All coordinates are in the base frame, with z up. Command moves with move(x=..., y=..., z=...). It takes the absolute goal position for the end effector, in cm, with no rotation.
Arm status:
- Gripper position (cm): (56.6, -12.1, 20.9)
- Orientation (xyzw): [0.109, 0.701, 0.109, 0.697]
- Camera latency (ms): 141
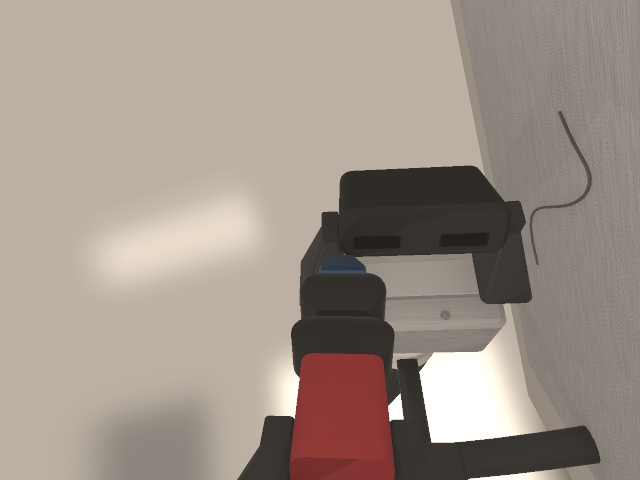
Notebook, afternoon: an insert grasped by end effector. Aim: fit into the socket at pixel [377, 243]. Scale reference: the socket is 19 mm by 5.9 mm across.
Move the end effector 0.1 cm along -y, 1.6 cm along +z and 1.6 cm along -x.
move(x=55.0, y=-12.2, z=22.5)
